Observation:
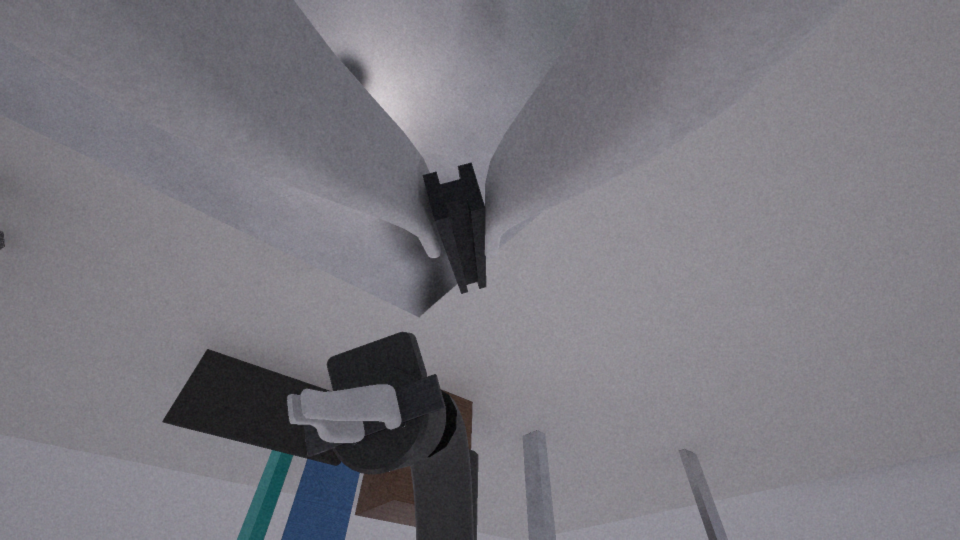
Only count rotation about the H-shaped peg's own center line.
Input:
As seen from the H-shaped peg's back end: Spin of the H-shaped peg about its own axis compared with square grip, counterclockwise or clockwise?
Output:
counterclockwise
